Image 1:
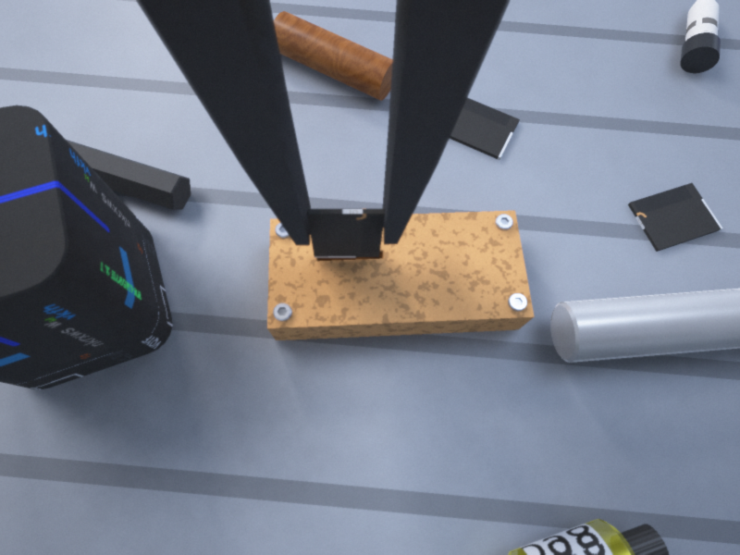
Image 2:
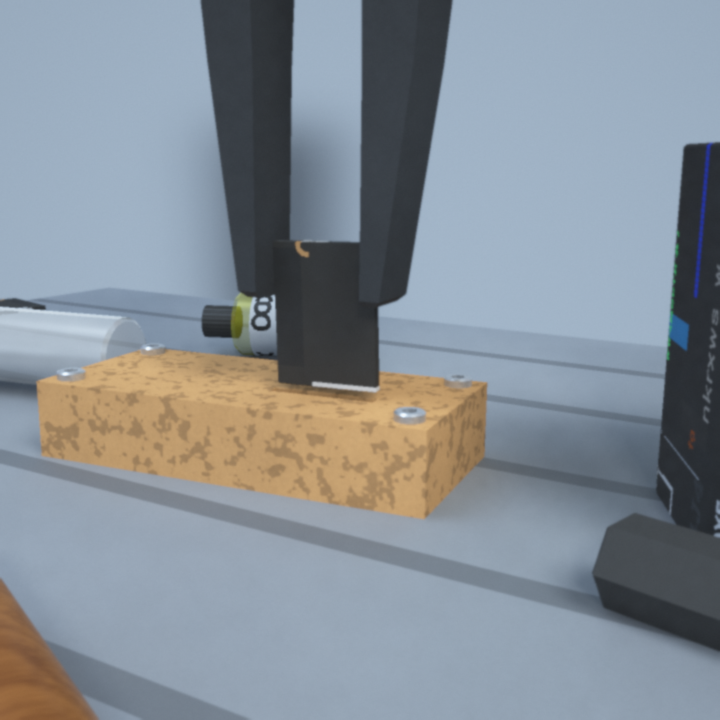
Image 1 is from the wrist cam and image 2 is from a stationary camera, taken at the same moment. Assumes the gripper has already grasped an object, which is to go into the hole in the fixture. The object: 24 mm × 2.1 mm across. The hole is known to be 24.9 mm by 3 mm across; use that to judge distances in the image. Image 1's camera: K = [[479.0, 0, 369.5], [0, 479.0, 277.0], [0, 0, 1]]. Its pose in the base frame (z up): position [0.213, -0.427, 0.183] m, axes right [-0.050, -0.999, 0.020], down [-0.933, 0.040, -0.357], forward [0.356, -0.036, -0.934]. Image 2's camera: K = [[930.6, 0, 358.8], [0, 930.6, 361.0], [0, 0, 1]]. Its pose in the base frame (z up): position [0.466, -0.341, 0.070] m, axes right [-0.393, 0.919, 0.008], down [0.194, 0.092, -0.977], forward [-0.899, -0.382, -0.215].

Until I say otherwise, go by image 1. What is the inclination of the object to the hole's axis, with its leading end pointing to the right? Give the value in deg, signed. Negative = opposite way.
-1

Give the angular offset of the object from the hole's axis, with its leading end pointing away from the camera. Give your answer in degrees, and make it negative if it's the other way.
-1

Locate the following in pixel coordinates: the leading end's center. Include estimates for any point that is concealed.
(346, 255)

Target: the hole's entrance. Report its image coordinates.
(350, 255)

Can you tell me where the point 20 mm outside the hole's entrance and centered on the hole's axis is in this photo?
(348, 232)

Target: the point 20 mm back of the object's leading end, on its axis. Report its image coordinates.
(346, 229)

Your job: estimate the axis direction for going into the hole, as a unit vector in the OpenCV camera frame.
[-0.02, 0.36, 0.93]

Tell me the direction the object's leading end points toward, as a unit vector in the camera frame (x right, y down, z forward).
[-0.04, 0.38, 0.92]

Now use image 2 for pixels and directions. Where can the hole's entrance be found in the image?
(322, 394)

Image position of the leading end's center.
(328, 386)

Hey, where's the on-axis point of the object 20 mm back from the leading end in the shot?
(325, 297)

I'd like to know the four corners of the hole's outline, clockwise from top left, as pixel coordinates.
(269, 390), (275, 387), (377, 398), (371, 402)

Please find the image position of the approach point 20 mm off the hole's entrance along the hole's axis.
(322, 305)

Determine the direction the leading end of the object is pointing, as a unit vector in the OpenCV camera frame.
[0.02, 0.97, 0.23]

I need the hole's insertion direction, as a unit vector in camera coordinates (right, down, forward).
[-0.01, 0.98, 0.21]

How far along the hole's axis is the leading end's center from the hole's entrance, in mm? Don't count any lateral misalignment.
1.8 mm

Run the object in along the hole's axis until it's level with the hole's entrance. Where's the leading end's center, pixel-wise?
(328, 394)

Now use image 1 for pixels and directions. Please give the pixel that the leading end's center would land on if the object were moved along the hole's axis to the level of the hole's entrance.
(346, 256)

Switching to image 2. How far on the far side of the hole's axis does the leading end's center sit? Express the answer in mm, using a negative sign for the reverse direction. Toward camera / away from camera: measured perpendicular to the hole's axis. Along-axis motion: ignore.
-0.2

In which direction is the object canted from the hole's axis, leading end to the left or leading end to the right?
right

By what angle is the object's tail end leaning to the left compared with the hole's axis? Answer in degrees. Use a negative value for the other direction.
+2
